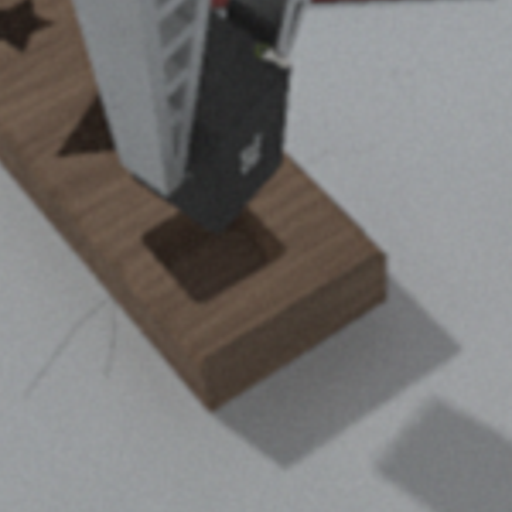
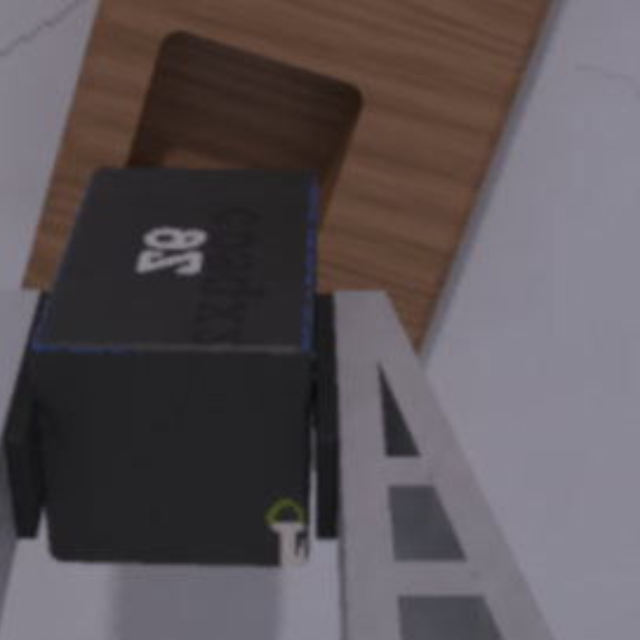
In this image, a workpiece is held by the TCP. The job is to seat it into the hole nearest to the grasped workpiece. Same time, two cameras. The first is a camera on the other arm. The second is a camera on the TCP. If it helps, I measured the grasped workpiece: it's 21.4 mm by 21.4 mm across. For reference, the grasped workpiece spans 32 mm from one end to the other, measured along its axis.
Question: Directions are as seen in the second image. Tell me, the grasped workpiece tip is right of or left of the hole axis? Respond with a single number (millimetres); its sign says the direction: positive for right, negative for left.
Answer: -1.6

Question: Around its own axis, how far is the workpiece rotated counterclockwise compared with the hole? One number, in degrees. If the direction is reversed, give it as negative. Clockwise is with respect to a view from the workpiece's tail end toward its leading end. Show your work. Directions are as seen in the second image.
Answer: Across its leading end, its midline runs from x=97, y=265 to x=317, y=268
Matched to the hole, that would run from x=100, y=236 to x=311, y=297
So it's rolled about 18° counterclockwise
=> 18

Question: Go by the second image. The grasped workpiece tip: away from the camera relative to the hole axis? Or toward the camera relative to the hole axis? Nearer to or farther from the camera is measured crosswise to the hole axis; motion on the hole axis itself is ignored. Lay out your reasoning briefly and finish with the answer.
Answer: The second image: leading end at x=207, y=267, hole at x=237, y=155
The first image: leading end at x=207, y=170, hole at x=213, y=243
Let g be the gap along the axis, d the offset away from the second image's camera, and s the offset to the right in the second image
s ≈ -1.6 mm
In the second image it looks 11.1 mm out along the axis: 0.27 g + 0.96 d + 0.02 s = 11.1
In the first image it looks 14.1 mm out along the axis: 0.62 g - 0.63 d + 0.48 s = 14.1
Solving: g = 27.8 mm, d = 3.8 mm
=> away

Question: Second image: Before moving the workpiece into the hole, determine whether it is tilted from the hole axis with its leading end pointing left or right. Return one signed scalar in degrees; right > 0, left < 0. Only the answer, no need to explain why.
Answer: 1

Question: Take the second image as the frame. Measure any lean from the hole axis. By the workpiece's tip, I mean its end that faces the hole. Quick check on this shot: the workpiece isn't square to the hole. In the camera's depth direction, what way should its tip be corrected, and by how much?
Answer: Away from the camera, 9°
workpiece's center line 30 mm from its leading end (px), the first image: x=209, y=76
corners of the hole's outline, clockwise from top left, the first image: x=136, y=236, x=227, y=183, x=290, y=251, x=198, y=307
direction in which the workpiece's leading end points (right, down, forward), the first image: [-0.11, 0.45, 0.89]
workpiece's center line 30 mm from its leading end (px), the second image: x=176, y=444
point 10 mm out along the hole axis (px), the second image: x=234, y=179
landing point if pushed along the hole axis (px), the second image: x=219, y=185
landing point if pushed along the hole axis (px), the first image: x=220, y=258
